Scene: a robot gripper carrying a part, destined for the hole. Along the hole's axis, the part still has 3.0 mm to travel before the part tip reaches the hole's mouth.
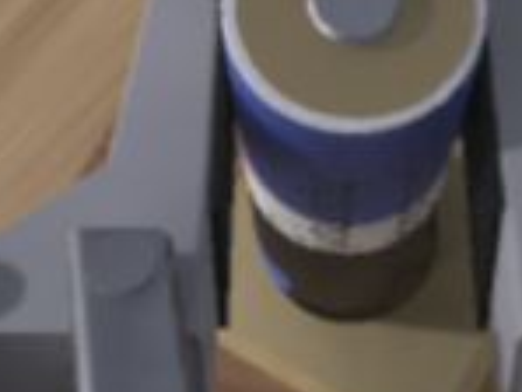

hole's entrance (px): [350, 236]
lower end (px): [341, 225]
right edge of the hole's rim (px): [438, 233]
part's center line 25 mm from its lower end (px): [345, 161]
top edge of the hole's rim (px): [349, 151]
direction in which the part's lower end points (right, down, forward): [0.02, 0.34, 0.94]
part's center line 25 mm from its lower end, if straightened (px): [303, 170]
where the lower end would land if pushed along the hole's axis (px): [345, 231]
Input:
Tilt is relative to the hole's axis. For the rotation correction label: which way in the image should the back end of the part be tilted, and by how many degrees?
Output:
Left, 9°
